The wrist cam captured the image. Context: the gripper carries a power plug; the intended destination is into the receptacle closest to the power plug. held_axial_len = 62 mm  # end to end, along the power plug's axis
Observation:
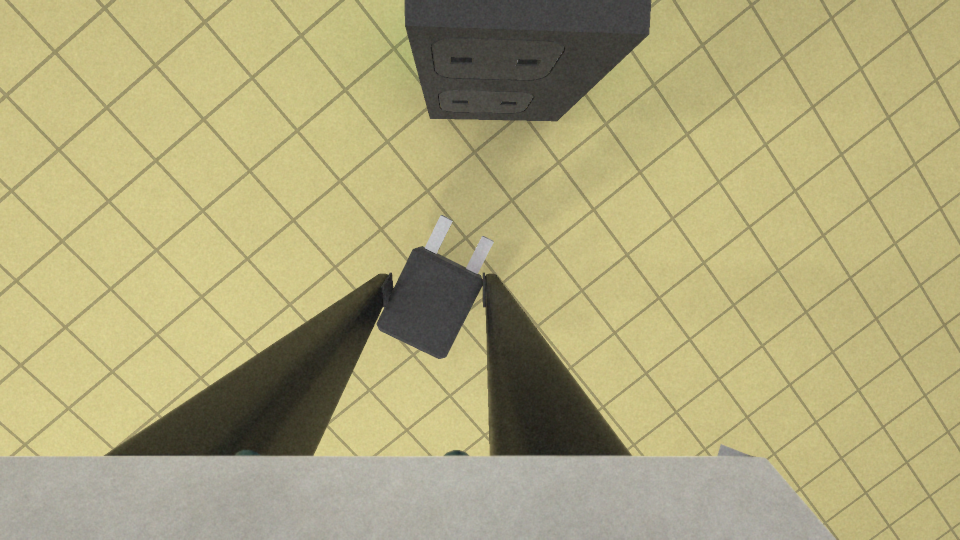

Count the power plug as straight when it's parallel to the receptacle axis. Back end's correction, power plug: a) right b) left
a
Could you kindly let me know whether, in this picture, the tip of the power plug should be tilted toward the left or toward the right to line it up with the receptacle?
The tip should be tilted toward the left.
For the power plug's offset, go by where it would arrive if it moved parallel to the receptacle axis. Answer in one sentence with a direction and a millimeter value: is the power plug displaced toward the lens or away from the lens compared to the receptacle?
It is displaced 5 mm away from the lens.
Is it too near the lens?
No
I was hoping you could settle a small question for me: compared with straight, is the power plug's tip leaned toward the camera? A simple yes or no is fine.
No
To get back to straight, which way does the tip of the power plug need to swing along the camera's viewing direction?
Toward the camera
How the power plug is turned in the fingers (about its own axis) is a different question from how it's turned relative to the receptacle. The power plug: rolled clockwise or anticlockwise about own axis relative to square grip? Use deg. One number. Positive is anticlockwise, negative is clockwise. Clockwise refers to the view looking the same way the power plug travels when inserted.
-1
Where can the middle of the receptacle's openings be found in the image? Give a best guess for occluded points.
[484, 103]
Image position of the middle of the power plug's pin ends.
[467, 227]
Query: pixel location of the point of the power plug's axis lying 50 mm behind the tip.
[422, 319]
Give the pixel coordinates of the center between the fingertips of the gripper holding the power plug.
[437, 282]
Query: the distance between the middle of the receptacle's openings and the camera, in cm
18.6 cm
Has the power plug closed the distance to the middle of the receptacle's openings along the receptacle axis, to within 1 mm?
no
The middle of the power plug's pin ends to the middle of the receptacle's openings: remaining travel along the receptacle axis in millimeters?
56 mm
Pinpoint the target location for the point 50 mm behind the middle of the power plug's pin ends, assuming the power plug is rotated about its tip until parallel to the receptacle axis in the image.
[467, 328]
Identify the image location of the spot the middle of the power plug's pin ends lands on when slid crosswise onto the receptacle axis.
[484, 228]
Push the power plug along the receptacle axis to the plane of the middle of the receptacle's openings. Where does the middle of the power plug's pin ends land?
[467, 106]
